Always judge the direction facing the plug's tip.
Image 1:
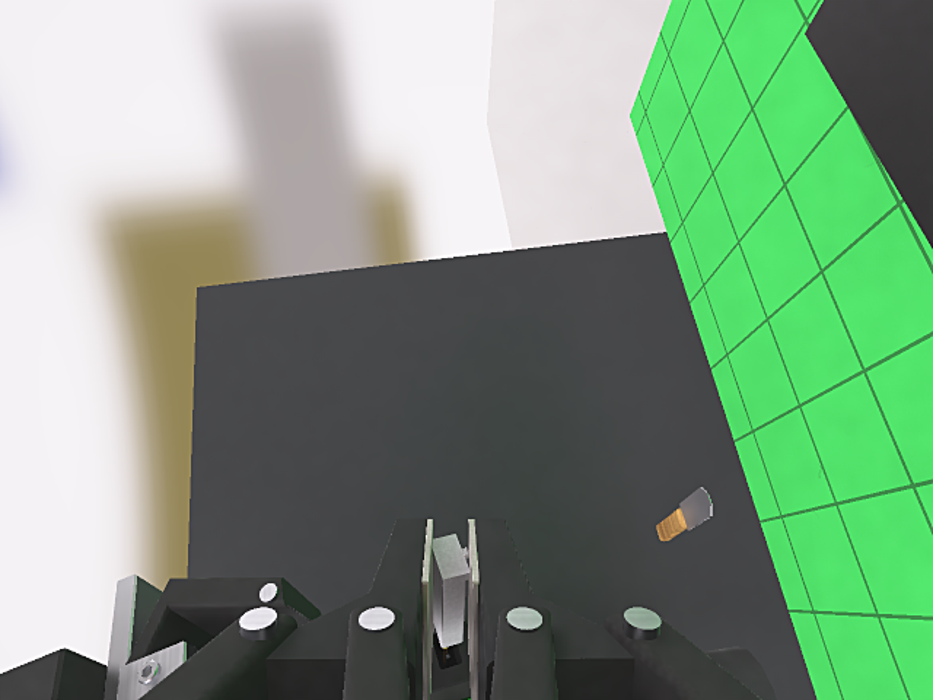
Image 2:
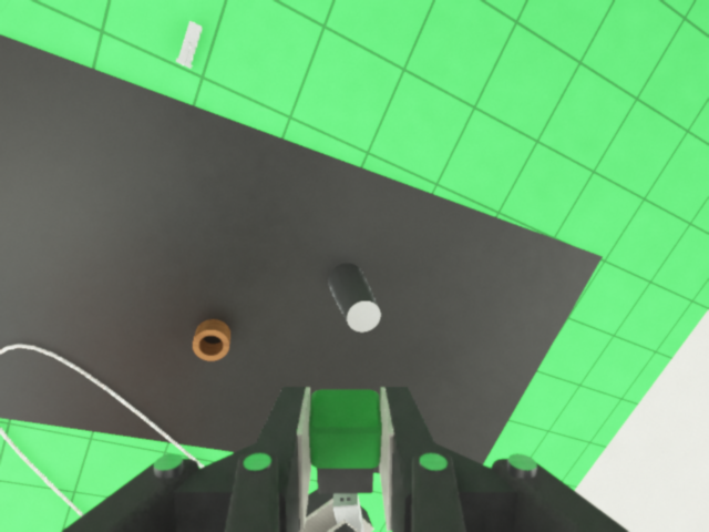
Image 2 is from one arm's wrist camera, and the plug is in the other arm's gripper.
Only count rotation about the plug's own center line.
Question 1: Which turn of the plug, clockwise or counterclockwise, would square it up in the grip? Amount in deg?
17° counterclockwise
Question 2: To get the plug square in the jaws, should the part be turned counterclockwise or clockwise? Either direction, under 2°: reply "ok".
counterclockwise
